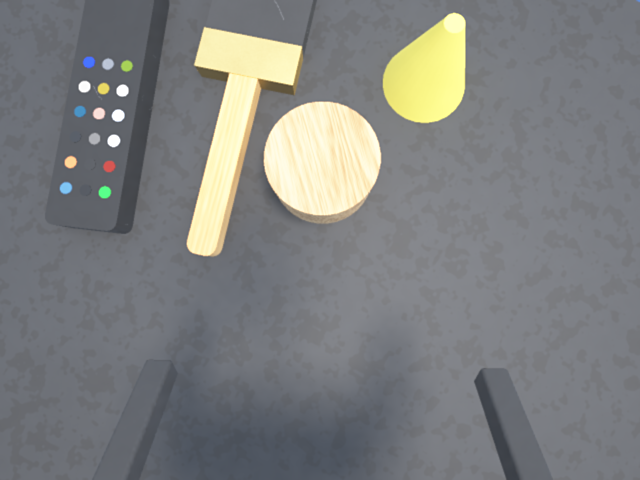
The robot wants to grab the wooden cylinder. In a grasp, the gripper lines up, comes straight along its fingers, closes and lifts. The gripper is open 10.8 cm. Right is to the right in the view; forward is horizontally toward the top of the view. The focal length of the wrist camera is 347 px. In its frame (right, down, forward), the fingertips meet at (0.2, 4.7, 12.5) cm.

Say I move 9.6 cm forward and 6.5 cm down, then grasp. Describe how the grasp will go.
It's held firmly, and lifts cleanly.

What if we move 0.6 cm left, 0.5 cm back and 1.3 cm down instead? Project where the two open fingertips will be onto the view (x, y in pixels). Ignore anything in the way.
(175, 370) and (448, 377)

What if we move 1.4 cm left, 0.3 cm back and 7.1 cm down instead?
(206, 337) and (397, 342)
